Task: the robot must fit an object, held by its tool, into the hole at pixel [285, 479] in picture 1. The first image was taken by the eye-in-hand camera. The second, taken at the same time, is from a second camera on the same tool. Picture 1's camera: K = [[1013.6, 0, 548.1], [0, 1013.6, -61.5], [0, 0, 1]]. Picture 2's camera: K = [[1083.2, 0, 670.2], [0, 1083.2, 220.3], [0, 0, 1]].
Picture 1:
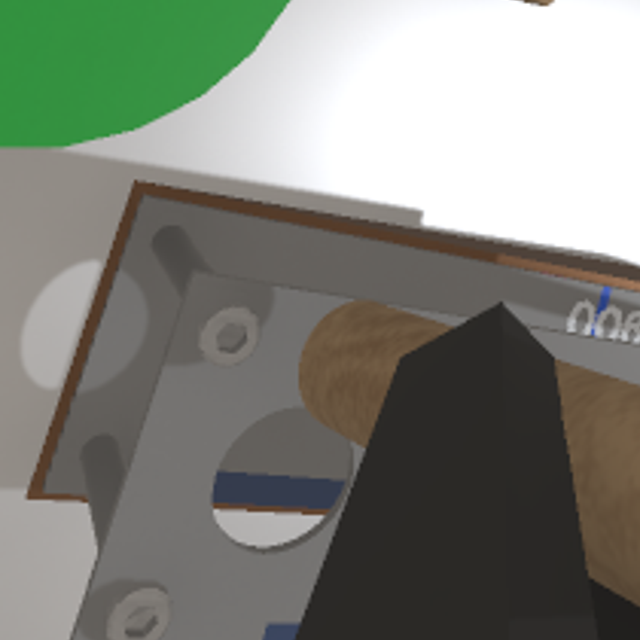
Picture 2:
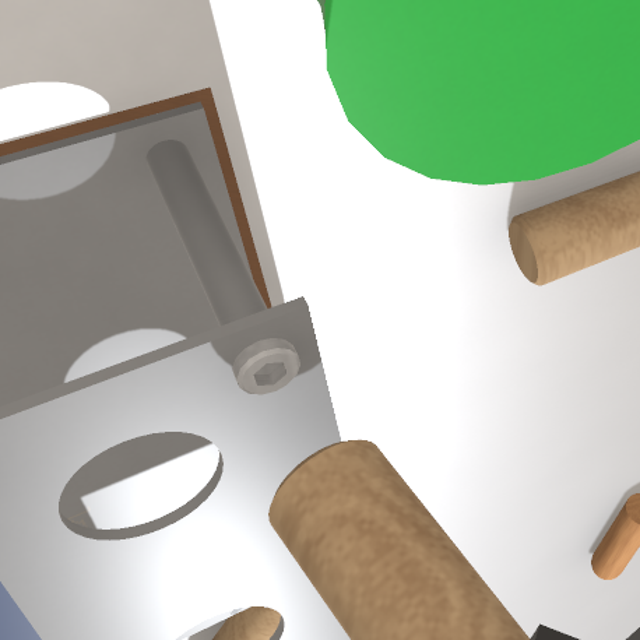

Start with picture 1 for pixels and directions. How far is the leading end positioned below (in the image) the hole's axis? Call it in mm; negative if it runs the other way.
-15

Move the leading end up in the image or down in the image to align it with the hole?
down
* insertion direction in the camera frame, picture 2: [-0.54, -0.60, 0.59]
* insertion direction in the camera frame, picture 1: [-0.49, 0.00, 0.87]
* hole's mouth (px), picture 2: (144, 487)
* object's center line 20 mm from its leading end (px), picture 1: (450, 405)
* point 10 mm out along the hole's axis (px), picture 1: (311, 524)
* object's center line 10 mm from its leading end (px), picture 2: (373, 549)
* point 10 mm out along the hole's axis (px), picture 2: (169, 562)
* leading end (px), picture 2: (321, 479)

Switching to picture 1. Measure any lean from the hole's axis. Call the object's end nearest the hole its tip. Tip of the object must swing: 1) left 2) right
2

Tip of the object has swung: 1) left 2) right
1
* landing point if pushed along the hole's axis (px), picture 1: (327, 335)
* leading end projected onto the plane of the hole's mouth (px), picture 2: (294, 423)
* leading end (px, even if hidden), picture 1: (351, 362)

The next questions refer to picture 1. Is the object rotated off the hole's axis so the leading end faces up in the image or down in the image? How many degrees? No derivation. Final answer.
8° down

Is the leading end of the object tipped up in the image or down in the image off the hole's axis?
down

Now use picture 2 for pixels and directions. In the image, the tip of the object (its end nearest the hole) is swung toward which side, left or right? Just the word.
left

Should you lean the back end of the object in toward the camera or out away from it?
toward

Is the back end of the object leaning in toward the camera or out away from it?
away
